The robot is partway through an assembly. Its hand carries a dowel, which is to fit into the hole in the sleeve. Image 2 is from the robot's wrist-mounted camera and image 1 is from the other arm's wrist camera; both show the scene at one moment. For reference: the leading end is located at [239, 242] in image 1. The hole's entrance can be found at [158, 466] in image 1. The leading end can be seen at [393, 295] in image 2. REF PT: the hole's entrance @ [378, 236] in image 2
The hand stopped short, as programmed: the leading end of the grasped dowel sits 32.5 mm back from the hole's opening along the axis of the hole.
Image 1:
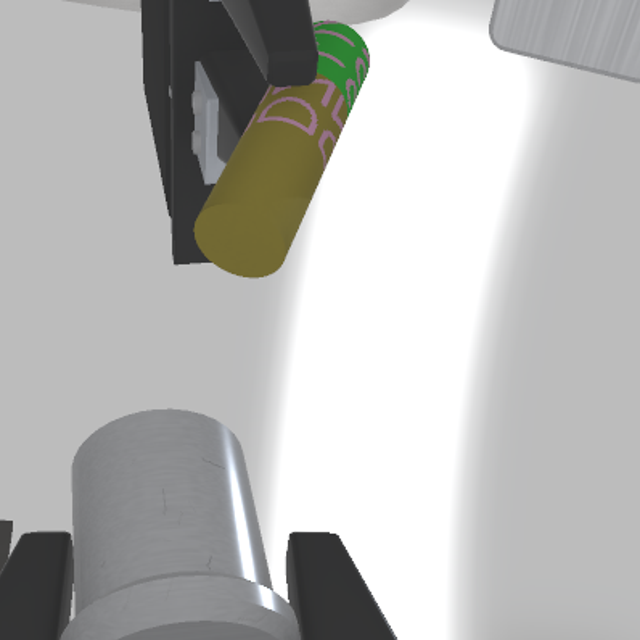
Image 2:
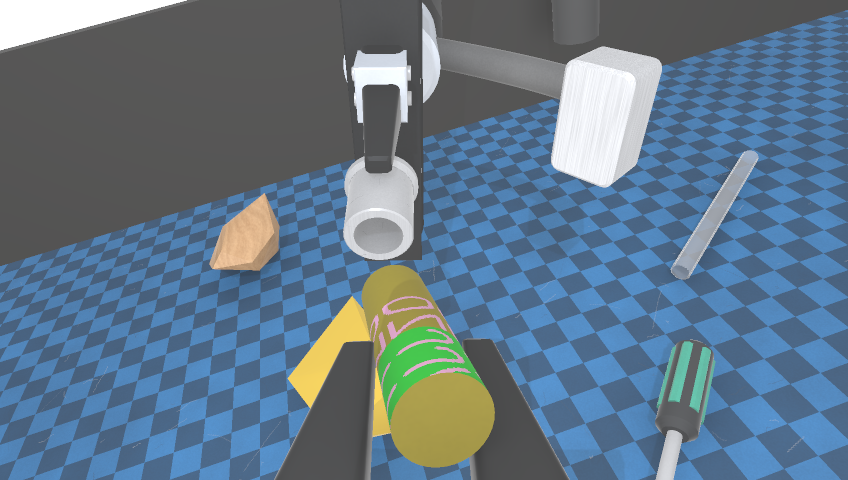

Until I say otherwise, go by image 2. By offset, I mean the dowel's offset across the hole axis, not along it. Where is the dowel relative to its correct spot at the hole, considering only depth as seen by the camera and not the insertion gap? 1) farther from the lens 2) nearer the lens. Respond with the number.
2
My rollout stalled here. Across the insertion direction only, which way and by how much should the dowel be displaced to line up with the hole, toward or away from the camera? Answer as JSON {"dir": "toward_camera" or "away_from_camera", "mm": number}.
{"dir": "away_from_camera", "mm": 14.3}
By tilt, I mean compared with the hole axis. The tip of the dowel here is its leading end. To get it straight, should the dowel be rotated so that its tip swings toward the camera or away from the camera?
Toward the camera
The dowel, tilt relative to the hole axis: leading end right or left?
left
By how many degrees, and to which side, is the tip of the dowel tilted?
7.7° to the left
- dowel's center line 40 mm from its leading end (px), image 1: [324, 70]
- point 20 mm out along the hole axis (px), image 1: [143, 343]
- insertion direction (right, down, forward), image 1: [0.11, 0.70, -0.71]
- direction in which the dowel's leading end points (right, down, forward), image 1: [-0.37, 0.77, -0.52]
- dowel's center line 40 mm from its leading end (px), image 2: [437, 406]
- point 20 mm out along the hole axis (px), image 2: [375, 294]
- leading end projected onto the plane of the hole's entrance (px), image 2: [396, 194]
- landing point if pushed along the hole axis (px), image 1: [289, 422]
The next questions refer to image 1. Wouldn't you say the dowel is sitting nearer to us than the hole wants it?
Yes
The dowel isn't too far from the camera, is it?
No, it isn't.
